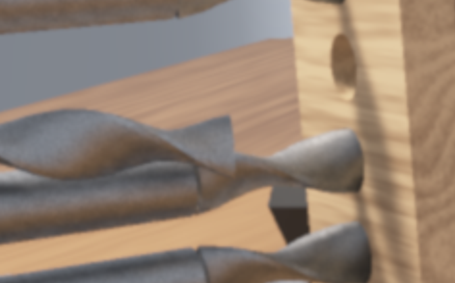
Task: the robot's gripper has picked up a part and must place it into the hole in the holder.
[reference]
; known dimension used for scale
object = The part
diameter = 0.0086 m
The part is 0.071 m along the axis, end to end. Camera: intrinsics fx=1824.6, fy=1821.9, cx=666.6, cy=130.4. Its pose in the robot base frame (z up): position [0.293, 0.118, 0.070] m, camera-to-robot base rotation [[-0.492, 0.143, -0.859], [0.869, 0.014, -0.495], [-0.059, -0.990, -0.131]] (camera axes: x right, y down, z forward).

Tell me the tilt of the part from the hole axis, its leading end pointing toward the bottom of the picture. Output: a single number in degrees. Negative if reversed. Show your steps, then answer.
Leading end at (230, 146)
20 mm back along its center line: (59, 144)
If it were straight, that would be at (64, 167)
The difference has a component of 23.0 px toward the top of the picture
At about 8.55 px/mm, that's 23.0 / 8.55 = 2.7 mm
Its tail end leans asin(2.7 / 20) = 8° that way, so its leading end points toward the bottom of the picture
Final answer: +8
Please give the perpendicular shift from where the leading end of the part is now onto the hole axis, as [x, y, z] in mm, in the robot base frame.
[-4.3, -8.2, 7.3]
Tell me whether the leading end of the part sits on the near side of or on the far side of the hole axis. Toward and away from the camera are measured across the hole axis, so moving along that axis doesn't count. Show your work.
Leading end at (230, 146), hole at (343, 66)
Gap along the axis ≈ 19.2 mm
Pushed straight in, it lands at (376, 127)
Its miss has a component of 25.3 px to the near side
Scale that way ≈ 3.0 px/mm
Offset = 25.3 / 3.0 = 8.4 mm
Final answer: near side
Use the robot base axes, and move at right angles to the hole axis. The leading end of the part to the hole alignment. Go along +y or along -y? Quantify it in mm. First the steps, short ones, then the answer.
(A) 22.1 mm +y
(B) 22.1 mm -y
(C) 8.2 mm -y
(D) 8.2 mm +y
Move toward the bottom of the picture ≈ -8.3 mm, along [0.05, 0.10, -0.99]
Move to the far side ≈ 8.4 mm, along [-0.47, -0.88, -0.11]
y: -8.3 × 0.1 + 8.4 × -0.88 = -8.2 mm
Final answer: C
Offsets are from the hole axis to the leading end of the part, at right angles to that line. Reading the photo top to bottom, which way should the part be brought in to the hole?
Toward the top
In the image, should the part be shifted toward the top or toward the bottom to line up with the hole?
Toward the top
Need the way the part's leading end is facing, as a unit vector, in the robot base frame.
[-0.80, 0.59, -0.12]
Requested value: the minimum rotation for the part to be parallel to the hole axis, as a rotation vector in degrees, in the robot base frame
[3, 6, 8]
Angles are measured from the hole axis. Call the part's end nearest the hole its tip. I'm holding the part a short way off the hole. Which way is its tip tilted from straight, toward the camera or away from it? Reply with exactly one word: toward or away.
toward
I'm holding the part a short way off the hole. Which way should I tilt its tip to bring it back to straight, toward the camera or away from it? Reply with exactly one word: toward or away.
away
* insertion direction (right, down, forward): [0.84, -0.12, 0.53]
